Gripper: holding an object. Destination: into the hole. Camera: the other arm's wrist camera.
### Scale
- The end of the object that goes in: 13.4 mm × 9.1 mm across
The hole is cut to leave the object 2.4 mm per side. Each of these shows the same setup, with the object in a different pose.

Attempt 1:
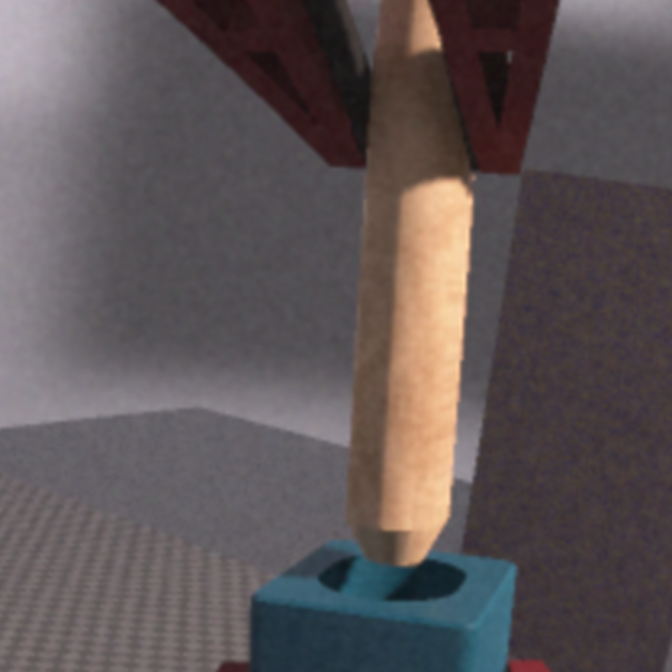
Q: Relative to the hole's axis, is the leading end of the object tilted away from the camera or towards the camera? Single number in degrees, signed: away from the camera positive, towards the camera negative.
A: 0
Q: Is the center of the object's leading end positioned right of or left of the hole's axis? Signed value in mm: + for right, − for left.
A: 0
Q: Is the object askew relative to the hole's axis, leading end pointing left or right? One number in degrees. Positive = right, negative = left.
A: 0
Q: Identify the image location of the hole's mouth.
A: (394, 576)
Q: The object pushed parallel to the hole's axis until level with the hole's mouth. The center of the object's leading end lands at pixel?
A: (394, 576)
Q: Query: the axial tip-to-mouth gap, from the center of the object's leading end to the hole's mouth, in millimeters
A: 2

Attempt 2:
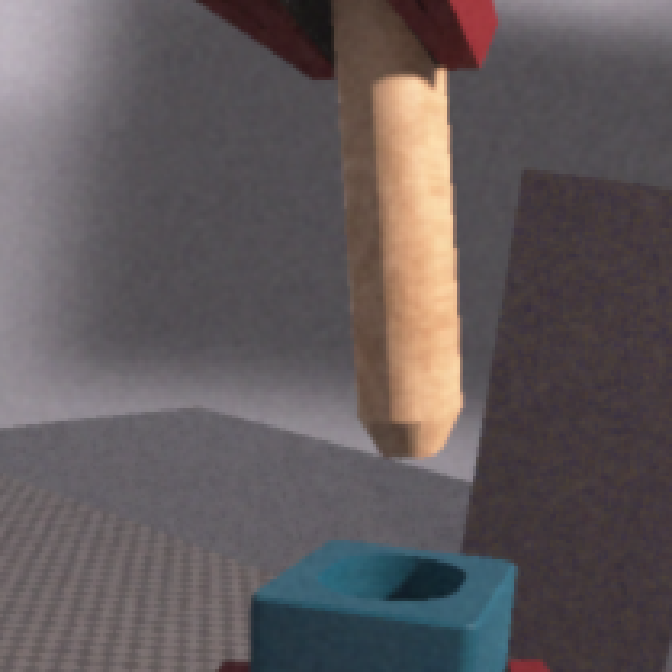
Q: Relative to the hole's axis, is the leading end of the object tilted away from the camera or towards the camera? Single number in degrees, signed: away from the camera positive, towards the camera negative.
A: 2
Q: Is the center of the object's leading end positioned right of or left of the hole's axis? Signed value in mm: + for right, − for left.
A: 1
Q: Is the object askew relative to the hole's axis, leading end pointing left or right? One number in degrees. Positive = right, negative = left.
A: 7
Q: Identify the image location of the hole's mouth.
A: (394, 576)
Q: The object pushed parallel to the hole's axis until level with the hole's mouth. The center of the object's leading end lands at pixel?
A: (404, 566)
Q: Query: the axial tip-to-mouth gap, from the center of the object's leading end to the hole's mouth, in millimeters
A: 12

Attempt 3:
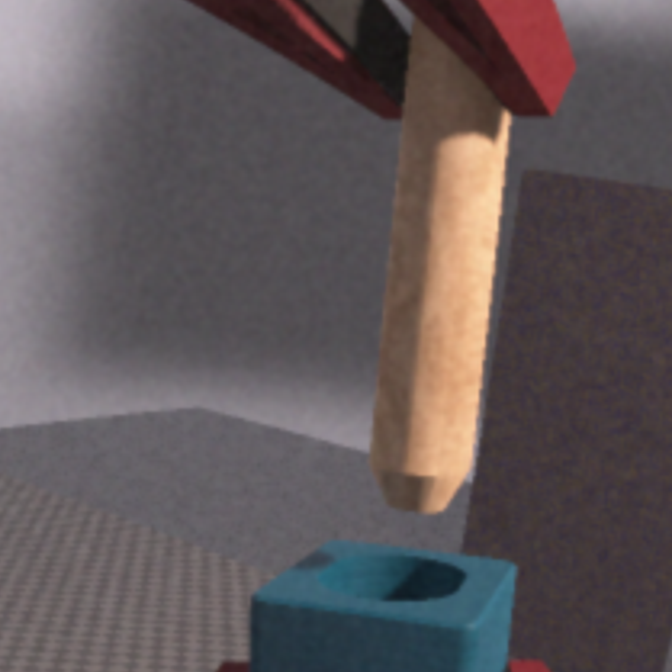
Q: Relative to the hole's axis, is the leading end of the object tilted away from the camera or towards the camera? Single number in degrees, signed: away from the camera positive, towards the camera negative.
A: 0
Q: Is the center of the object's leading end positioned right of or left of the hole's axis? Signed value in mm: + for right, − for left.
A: 2
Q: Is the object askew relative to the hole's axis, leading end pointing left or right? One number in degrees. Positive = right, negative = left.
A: -2
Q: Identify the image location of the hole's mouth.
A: (394, 576)
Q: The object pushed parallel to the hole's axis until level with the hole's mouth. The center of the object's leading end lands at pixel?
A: (411, 578)
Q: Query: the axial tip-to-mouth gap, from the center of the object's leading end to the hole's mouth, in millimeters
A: 8

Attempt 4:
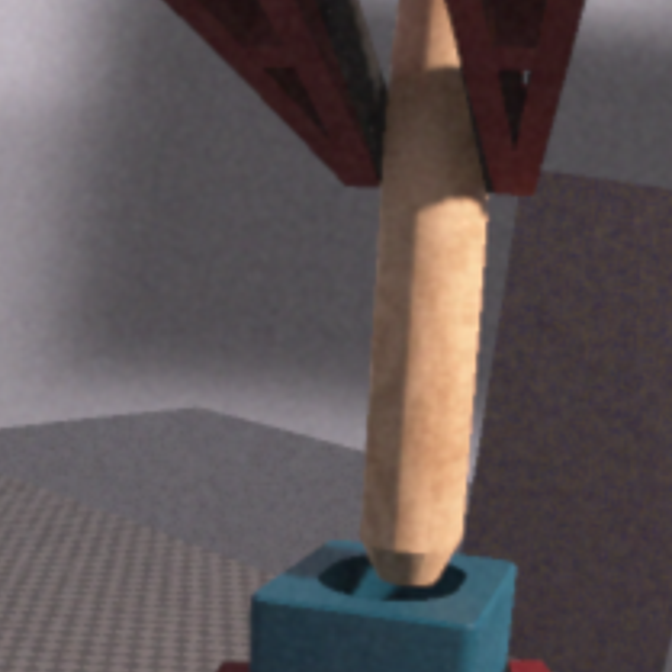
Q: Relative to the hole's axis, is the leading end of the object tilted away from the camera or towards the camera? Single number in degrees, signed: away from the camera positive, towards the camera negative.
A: 0
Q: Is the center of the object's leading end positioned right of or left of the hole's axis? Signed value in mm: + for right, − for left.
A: 2
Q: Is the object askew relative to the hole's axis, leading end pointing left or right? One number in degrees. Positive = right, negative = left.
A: 0
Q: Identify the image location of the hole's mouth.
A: (394, 576)
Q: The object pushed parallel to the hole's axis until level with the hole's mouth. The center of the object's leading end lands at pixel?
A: (409, 576)
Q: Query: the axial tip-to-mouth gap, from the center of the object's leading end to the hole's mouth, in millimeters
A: 0

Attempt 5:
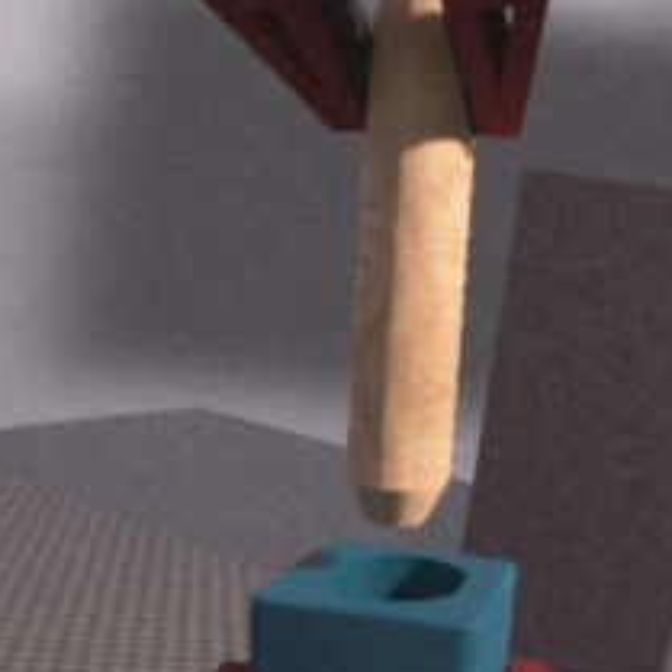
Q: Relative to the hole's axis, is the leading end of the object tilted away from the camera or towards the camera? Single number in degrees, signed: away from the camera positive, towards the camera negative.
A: 0
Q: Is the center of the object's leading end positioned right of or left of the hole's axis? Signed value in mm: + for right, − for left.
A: 0
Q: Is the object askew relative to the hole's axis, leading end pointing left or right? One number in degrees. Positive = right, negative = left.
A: 0
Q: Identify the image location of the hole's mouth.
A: (394, 576)
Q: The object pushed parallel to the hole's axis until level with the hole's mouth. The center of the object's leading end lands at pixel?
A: (391, 574)
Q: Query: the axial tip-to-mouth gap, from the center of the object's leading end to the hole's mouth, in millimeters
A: 6

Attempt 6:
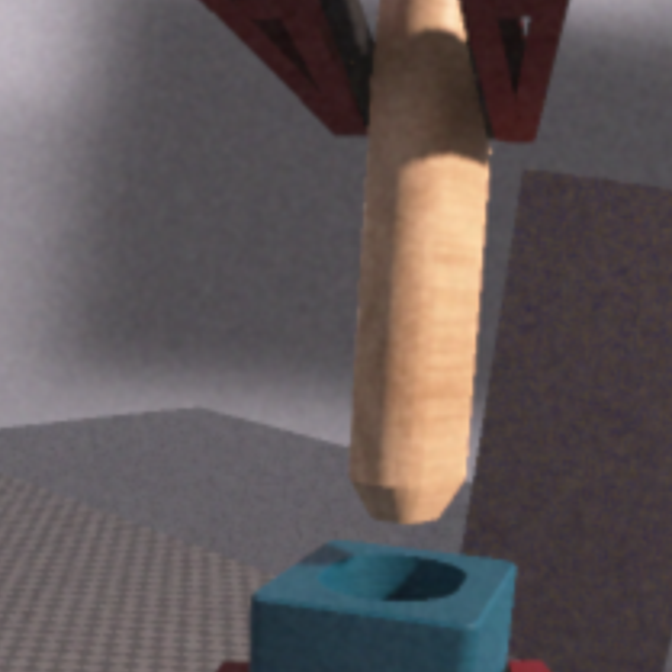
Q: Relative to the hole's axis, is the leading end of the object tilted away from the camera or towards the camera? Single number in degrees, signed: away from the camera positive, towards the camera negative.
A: 0
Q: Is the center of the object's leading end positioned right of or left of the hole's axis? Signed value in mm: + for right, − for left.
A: 1
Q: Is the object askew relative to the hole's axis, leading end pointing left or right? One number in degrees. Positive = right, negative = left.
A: 0
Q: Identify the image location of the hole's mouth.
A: (394, 576)
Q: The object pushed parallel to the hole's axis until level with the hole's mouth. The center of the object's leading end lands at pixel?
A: (400, 570)
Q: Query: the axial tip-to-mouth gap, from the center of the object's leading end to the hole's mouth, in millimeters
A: 6

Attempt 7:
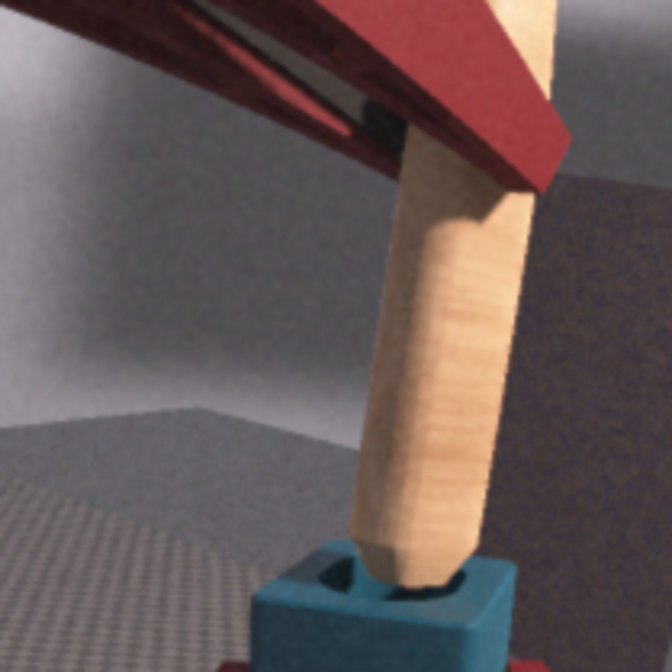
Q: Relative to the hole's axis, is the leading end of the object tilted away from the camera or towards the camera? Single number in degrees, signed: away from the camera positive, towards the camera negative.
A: -2
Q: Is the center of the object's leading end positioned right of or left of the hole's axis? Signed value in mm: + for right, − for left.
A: 1
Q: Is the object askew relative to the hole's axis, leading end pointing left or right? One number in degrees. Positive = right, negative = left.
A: -5
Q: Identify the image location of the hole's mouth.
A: (394, 576)
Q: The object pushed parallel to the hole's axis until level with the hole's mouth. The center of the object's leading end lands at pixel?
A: (406, 583)
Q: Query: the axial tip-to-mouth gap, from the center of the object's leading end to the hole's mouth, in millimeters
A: 1

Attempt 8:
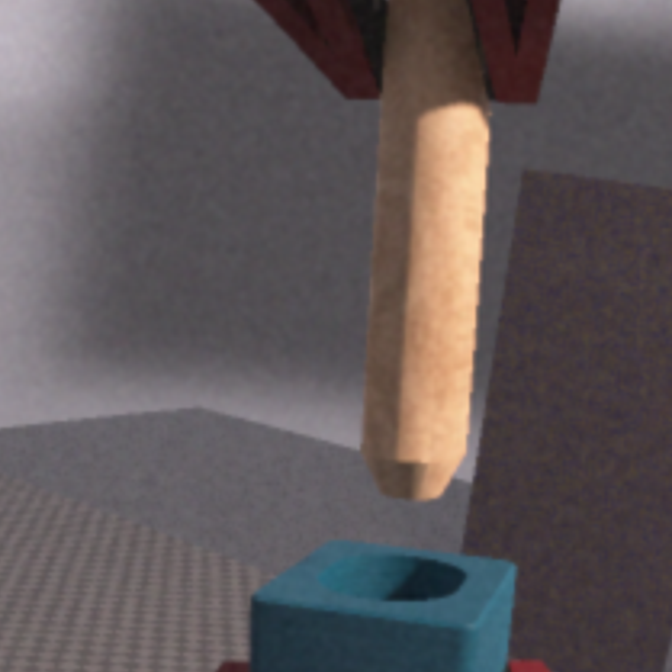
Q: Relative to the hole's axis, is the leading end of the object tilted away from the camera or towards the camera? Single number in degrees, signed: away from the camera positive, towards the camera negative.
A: 0
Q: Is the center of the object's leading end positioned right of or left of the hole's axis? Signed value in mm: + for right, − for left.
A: 1
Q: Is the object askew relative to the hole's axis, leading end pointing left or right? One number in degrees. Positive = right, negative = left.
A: 0
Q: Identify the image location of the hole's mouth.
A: (394, 576)
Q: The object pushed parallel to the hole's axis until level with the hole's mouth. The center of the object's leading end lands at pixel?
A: (405, 580)
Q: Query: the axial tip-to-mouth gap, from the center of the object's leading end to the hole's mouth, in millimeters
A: 9
